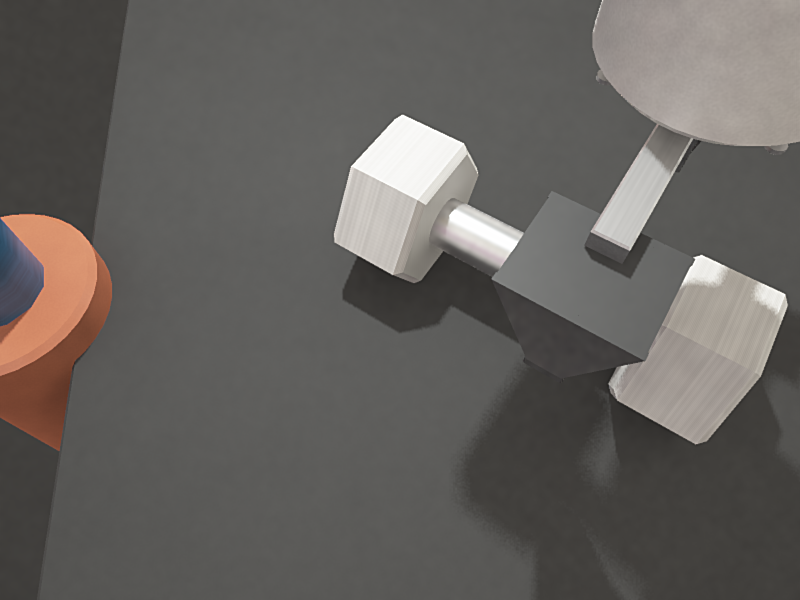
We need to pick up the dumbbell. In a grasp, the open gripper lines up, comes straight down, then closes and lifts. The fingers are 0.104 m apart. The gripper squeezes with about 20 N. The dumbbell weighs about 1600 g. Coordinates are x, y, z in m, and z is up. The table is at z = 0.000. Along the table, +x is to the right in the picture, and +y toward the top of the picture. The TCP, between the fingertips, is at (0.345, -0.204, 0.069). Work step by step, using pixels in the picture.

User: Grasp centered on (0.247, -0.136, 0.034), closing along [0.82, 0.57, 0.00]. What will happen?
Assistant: Open fingertips: (266, 227) and (446, 133)
Their height above the table: 0.034 m
Way in: clear.
The fingers overlap it by 0.031 m from their tips.
They meet a corner or a slope.
That's too steep for friction to hold.
Answer: It slips out as the fingers close.
